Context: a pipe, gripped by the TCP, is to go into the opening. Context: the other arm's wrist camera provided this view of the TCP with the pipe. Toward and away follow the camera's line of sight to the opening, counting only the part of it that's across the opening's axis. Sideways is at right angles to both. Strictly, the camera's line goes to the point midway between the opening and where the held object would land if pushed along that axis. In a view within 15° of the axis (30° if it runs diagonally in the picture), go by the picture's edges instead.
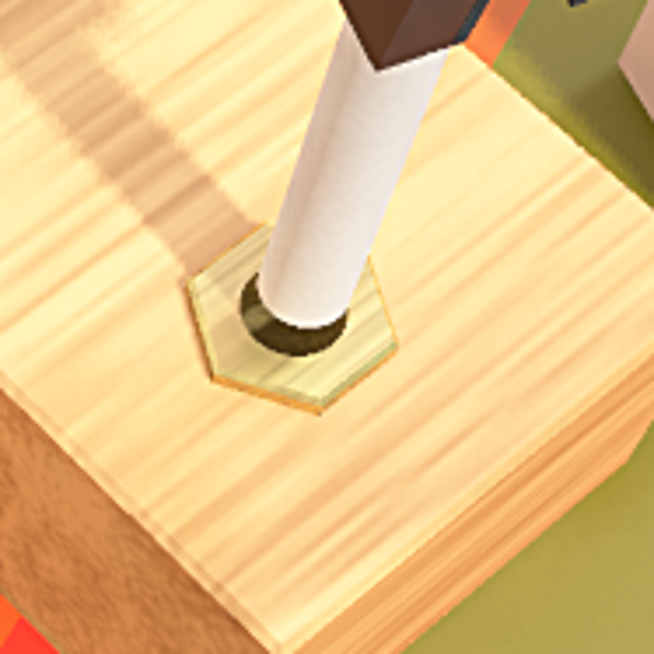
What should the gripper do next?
It's lined up and straight, so slide it straight in.
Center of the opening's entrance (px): [293, 309]
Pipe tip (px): [304, 286]
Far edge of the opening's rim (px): [309, 266]
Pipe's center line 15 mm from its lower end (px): [352, 156]
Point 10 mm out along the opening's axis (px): [323, 227]
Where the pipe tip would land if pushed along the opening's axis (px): [295, 312]
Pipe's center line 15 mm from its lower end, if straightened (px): [352, 156]
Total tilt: 0 degrees
